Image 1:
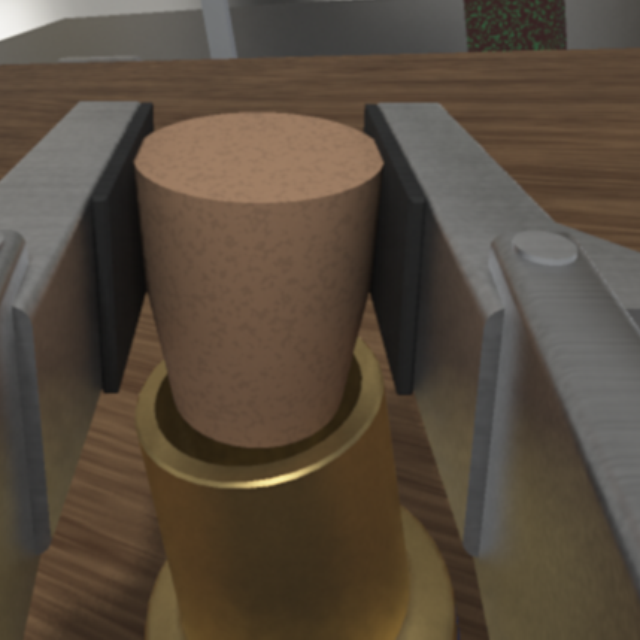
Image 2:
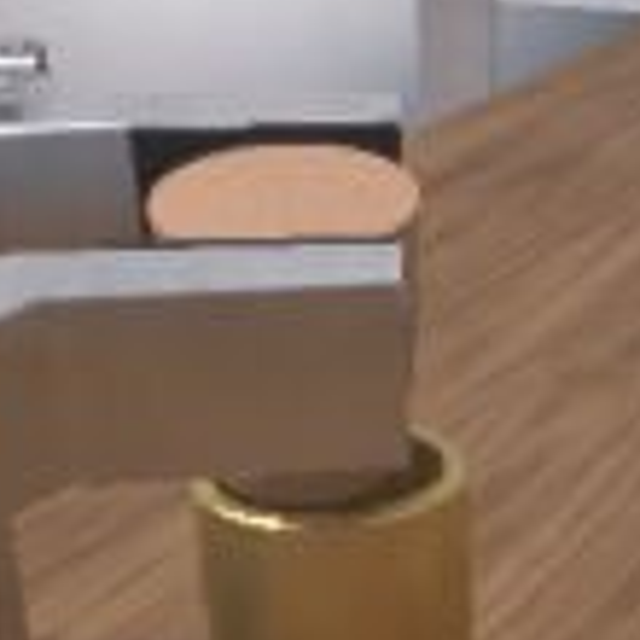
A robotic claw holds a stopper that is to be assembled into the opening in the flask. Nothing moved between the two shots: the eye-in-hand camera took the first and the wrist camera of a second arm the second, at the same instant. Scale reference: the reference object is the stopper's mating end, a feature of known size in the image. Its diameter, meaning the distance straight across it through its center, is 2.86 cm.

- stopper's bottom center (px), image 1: (257, 384)
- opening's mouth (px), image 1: (257, 384)
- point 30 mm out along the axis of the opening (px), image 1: (220, 186)
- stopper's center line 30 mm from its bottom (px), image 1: (258, 177)
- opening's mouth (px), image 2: (329, 468)
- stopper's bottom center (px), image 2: (307, 454)
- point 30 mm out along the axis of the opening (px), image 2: (312, 228)
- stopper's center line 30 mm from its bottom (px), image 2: (287, 227)
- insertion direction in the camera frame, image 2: [0.01, 0.87, 0.49]
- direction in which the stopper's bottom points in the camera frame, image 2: [-0.01, 0.78, 0.63]
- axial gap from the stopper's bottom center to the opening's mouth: 2.0 mm
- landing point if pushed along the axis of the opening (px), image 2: (308, 469)
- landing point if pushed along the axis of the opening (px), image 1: (259, 397)
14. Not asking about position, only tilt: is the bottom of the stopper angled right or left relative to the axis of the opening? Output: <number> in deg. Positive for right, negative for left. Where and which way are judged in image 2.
1
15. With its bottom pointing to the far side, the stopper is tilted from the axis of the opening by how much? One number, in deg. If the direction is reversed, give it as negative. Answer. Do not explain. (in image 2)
9
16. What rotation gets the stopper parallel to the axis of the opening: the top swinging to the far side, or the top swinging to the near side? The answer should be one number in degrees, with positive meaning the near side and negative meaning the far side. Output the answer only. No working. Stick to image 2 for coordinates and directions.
-9
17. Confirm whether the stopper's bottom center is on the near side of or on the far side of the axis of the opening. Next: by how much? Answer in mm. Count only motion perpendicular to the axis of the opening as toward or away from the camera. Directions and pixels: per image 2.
near side, 0.1 mm
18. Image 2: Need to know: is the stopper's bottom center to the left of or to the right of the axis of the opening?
left
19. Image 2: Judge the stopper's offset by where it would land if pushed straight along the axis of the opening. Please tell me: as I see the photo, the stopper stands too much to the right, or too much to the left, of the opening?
Too much to the left
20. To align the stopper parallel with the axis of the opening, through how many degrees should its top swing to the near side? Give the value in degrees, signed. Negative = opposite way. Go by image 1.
-1
